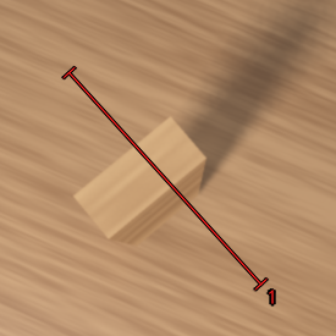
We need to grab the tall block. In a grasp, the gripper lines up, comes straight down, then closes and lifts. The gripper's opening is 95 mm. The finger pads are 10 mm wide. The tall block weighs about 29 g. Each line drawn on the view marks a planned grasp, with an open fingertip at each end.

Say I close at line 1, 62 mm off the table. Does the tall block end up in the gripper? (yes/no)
yes
